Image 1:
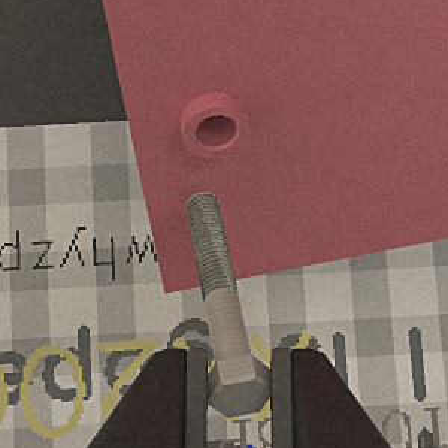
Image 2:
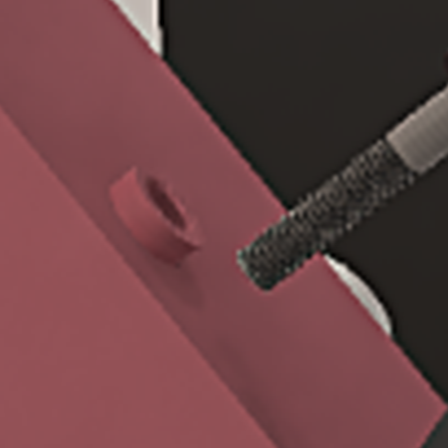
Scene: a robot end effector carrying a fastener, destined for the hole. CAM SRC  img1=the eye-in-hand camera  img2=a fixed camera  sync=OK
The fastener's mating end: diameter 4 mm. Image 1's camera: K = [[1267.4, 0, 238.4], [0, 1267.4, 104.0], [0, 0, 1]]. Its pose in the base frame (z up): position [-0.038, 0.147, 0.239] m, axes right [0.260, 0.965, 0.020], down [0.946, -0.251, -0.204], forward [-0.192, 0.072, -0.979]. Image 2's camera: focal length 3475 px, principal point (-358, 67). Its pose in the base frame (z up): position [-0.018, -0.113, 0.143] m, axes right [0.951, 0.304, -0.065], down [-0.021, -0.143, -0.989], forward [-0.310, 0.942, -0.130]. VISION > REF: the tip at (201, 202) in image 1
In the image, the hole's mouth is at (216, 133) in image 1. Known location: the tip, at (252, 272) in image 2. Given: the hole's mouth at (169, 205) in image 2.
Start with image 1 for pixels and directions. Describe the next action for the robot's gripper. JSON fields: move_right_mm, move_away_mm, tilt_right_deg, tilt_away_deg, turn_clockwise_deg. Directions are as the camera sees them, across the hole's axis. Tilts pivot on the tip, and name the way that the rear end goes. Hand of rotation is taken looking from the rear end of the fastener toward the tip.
{"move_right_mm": 3.4, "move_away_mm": -7.9, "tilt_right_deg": 0, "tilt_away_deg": 0, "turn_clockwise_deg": 0}
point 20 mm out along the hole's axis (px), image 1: (245, 259)
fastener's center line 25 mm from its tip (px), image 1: (236, 371)
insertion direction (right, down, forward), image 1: [-0.16, -0.64, 0.75]
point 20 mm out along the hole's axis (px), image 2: (366, 47)
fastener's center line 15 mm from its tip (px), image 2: (403, 154)
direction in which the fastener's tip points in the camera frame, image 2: [-0.69, 0.61, 0.38]
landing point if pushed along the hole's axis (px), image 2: (225, 293)
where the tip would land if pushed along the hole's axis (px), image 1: (198, 187)
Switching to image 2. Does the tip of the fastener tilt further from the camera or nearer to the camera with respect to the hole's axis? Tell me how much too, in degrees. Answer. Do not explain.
0°
